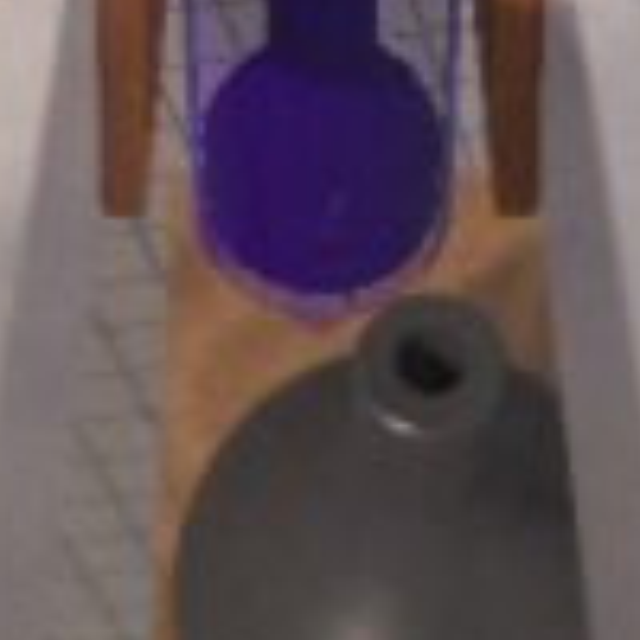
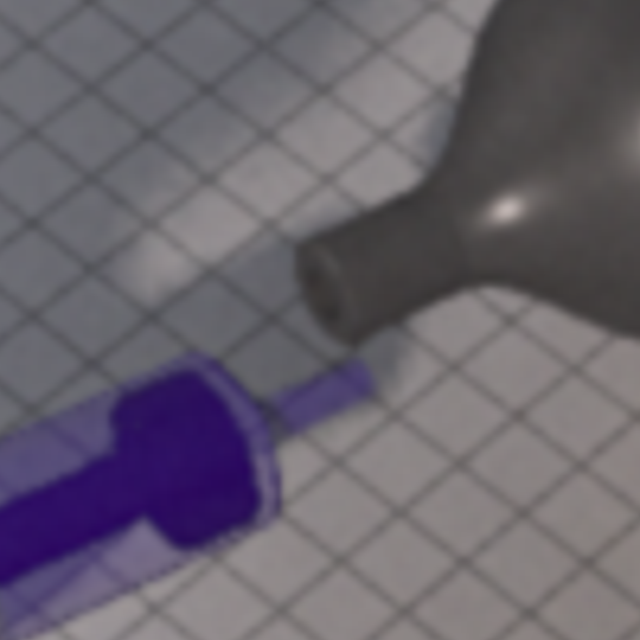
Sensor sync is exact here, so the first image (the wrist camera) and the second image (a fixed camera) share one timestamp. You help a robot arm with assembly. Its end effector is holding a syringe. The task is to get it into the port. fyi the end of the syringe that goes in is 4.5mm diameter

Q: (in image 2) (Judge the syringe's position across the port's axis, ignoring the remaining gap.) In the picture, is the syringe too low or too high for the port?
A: It's too low in the picture.
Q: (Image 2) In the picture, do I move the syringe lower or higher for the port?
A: Move it higher in the picture.
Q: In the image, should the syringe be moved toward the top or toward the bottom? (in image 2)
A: Top
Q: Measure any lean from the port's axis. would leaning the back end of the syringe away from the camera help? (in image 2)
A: yes
